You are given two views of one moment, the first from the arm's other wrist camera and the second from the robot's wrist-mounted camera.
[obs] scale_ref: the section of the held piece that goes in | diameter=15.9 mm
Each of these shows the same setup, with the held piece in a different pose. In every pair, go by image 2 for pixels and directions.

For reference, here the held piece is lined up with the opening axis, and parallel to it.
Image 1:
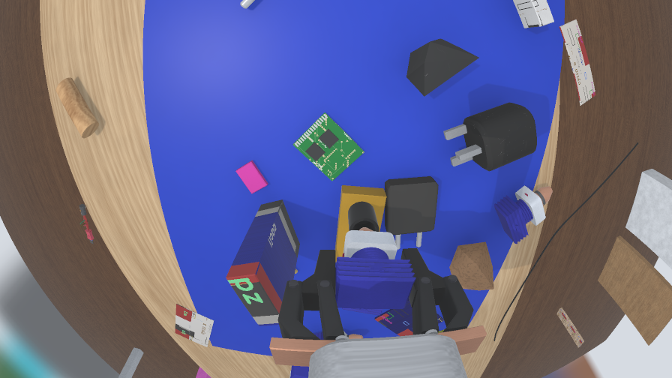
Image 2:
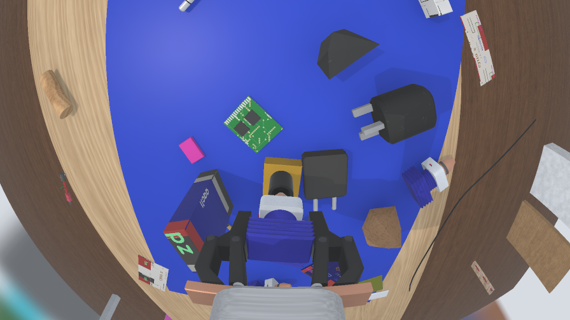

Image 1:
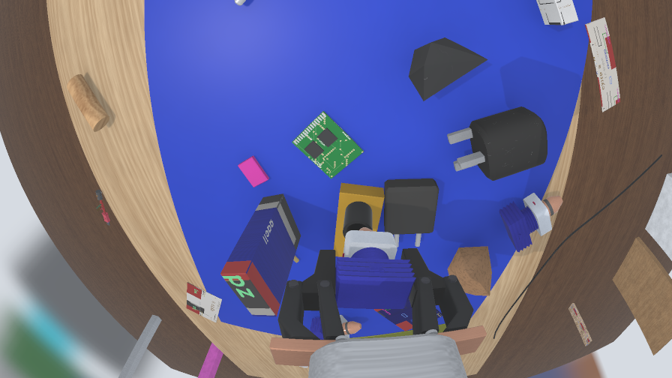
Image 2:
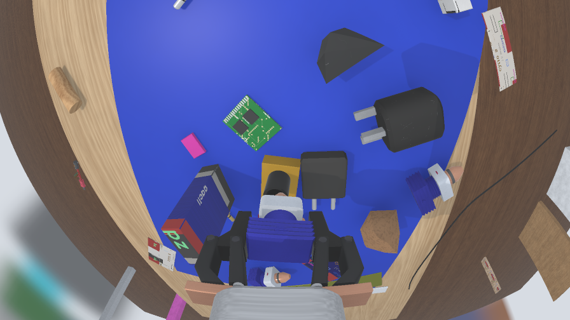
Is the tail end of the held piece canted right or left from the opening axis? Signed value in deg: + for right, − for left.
4.6
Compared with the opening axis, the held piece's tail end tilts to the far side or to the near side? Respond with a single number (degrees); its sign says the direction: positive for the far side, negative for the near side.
-6.7
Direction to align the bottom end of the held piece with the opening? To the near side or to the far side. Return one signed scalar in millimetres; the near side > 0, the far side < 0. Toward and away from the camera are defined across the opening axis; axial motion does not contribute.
-2.8
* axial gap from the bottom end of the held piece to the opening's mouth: 0.6 mm
